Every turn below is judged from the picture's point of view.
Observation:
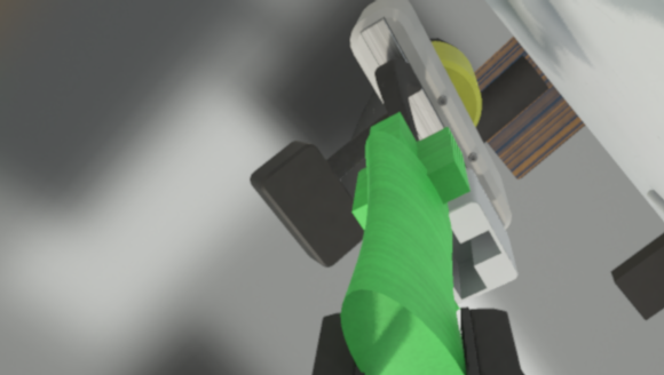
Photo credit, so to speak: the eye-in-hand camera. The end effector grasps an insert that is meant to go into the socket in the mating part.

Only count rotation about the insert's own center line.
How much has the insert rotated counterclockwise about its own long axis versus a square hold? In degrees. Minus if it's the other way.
27
